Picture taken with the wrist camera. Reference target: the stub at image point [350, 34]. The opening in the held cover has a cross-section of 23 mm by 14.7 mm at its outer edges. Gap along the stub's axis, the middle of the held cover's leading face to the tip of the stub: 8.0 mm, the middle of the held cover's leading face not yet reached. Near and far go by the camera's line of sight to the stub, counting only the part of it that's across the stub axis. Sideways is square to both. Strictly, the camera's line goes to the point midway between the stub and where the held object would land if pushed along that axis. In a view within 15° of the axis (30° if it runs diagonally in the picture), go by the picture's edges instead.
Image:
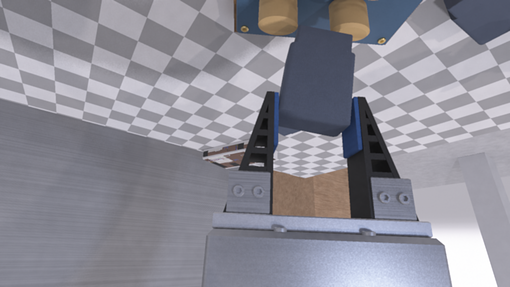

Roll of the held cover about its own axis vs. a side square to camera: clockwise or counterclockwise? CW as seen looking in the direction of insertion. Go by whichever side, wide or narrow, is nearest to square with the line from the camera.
clockwise

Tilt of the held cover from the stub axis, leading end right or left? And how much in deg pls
right, 7.8°

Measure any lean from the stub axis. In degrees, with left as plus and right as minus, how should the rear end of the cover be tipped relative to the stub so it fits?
-7.8°

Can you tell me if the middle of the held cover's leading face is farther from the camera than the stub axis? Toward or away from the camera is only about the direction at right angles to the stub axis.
no

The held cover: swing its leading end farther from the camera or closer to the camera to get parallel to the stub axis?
closer

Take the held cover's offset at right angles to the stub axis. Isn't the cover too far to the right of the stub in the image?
No

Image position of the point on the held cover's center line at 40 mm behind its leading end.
[311, 106]

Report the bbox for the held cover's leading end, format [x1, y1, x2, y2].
[291, 24, 353, 60]

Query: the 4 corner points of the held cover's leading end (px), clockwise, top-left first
[298, 24], [353, 34], [338, 60], [291, 50]

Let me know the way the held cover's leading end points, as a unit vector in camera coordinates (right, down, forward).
[0.19, -0.93, 0.31]

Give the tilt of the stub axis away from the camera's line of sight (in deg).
50.1°

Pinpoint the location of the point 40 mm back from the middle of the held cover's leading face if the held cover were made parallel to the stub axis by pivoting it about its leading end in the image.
[323, 108]

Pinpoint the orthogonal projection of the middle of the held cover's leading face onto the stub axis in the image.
[351, 46]

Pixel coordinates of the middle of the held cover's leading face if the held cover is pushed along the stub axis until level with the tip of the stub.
[319, 31]
